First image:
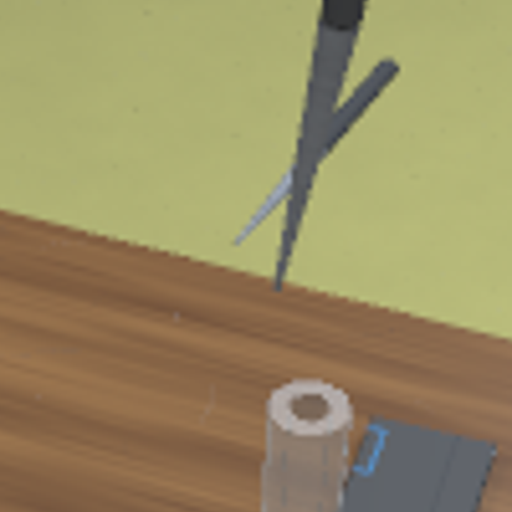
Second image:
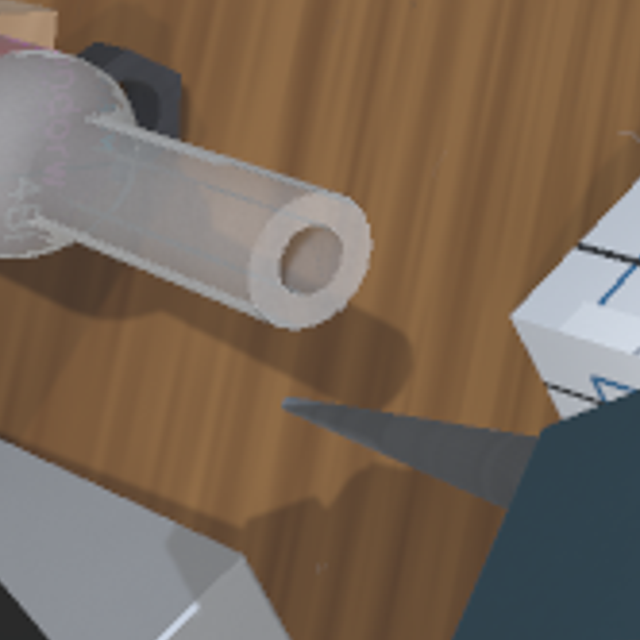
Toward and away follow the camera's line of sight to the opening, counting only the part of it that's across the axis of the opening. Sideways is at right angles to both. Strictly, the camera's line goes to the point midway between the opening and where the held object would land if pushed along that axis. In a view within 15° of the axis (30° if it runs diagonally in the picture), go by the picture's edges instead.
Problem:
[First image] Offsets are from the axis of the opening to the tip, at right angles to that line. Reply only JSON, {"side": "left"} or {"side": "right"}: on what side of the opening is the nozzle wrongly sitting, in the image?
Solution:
{"side": "left"}

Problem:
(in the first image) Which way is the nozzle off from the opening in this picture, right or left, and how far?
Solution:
Left, 7.2 mm

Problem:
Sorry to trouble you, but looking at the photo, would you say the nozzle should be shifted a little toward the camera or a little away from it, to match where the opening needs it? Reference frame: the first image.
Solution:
toward

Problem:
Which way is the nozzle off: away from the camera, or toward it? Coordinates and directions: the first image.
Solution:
away

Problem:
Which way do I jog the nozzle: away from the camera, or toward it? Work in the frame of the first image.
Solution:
toward

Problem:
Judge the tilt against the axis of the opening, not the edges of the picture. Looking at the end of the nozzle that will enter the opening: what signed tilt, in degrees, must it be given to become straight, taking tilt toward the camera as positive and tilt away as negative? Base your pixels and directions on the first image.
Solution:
-4°

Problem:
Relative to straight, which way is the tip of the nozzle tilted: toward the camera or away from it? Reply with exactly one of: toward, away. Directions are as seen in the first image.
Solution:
toward

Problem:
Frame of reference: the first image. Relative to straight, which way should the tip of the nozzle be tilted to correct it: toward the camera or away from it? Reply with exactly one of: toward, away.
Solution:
away

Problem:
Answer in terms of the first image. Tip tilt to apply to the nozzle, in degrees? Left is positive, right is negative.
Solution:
-8°
